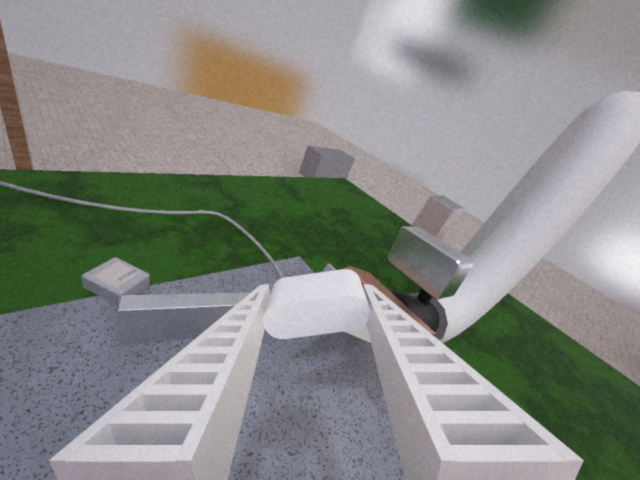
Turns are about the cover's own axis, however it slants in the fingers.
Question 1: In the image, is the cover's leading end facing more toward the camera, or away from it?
Away
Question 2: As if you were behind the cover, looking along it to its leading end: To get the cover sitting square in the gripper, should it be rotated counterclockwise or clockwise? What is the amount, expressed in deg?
9° clockwise
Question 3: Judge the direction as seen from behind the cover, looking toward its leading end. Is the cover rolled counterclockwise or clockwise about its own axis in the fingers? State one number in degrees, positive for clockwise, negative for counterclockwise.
-9
